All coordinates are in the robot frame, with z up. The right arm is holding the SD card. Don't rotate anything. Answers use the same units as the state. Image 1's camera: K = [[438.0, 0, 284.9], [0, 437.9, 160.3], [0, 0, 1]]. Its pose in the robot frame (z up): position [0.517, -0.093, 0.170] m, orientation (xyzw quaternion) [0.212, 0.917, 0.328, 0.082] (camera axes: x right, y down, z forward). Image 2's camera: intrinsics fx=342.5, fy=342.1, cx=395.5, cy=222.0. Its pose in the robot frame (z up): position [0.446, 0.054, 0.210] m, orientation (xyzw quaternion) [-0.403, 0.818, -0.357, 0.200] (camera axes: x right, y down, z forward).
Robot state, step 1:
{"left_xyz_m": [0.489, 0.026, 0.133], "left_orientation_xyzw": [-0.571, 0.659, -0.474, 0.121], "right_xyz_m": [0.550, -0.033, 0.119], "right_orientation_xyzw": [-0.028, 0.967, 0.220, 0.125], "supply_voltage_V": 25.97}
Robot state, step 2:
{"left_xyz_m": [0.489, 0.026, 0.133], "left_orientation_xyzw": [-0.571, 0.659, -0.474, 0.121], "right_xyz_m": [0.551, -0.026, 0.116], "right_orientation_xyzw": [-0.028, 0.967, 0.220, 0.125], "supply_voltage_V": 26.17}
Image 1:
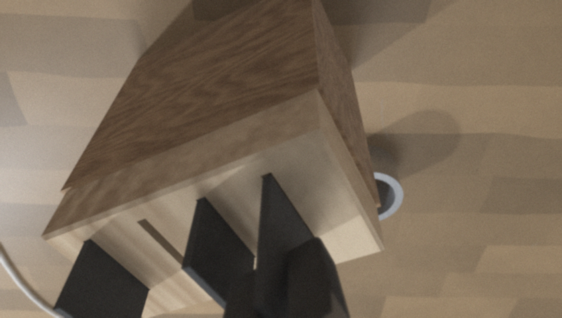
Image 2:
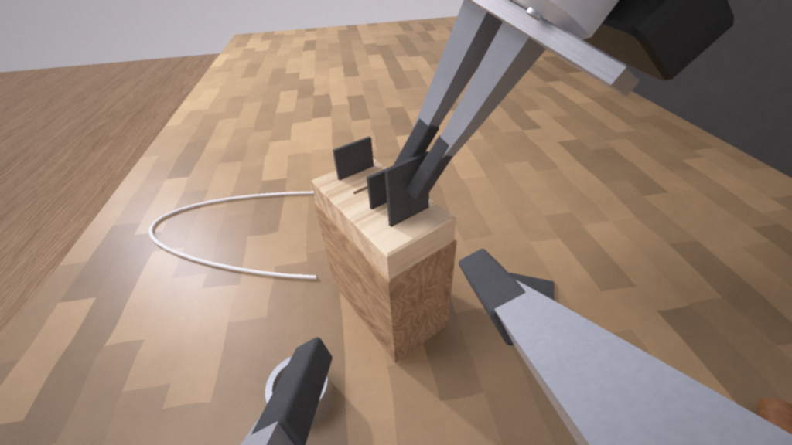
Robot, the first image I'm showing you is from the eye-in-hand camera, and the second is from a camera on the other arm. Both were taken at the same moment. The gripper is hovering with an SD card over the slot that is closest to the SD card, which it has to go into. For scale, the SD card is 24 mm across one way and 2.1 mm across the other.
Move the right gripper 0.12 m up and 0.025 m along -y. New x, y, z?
[0.551, -0.051, 0.236]
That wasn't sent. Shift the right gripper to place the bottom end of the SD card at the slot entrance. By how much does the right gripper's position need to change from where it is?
[0.000, 0.000, 0.000]
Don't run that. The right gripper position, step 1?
[0.550, -0.033, 0.119]
